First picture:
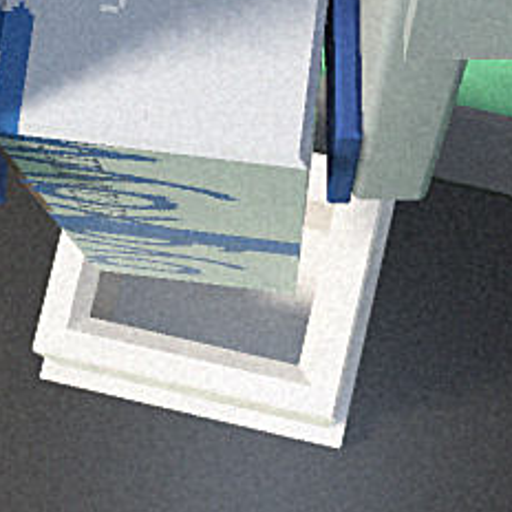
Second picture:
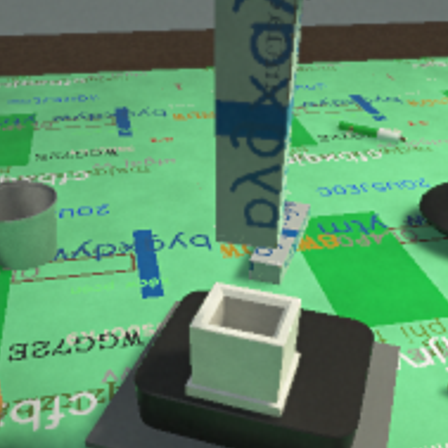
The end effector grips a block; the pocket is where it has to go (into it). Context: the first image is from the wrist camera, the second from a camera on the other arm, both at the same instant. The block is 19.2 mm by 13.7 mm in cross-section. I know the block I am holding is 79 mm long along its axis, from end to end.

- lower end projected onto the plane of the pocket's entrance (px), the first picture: (214, 249)
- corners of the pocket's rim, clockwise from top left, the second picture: (223, 291), (285, 303), (273, 333), (207, 320)
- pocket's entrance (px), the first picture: (212, 258)

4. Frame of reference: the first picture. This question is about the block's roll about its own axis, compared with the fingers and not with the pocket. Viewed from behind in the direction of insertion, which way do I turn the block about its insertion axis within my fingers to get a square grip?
Anticlockwise

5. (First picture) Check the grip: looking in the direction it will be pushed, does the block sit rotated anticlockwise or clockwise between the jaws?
It sits rotated clockwise between the jaws.
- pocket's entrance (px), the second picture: (247, 311)
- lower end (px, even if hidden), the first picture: (204, 212)

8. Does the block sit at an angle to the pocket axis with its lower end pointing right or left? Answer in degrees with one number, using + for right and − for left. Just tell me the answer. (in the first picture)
0
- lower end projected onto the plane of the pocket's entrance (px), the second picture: (246, 313)
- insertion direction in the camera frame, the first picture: [0.02, 0.18, 0.98]
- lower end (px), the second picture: (249, 235)

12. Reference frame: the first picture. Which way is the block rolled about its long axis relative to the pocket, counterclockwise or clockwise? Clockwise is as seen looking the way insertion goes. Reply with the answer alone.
counterclockwise

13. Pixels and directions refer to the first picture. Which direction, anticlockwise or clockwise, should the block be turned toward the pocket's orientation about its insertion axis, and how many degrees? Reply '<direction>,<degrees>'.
clockwise,6
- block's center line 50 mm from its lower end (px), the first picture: (180, 120)

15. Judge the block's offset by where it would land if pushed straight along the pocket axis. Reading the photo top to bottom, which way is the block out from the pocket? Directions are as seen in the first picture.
Toward the top

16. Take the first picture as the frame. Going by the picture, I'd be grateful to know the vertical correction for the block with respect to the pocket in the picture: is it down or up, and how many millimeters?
Down, 1 mm
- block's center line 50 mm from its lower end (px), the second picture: (257, 59)
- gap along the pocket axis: 31 mm
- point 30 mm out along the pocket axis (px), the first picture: (202, 224)
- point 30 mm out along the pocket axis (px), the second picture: (250, 237)

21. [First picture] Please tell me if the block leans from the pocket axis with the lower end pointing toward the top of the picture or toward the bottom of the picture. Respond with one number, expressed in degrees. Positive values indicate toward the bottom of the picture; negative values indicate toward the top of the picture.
0
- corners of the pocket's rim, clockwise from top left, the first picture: (127, 155), (336, 202), (299, 364), (87, 315)

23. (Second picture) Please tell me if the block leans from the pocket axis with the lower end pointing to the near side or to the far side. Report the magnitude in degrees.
0°
